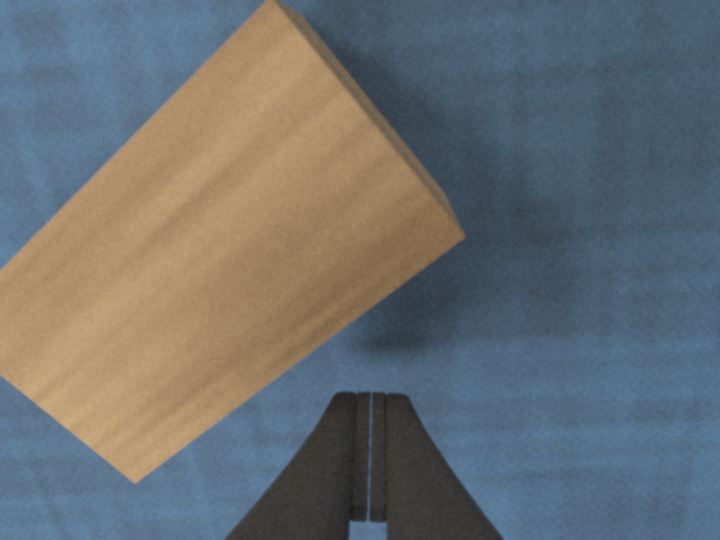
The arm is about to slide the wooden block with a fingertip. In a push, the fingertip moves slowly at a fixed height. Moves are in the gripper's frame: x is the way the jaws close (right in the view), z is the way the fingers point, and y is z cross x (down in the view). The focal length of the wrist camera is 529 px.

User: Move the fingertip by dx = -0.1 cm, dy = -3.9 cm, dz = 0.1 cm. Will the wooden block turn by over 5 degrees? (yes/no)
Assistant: yes

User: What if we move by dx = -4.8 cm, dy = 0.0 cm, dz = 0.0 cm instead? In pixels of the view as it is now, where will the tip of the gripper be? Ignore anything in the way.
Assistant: [113, 389]
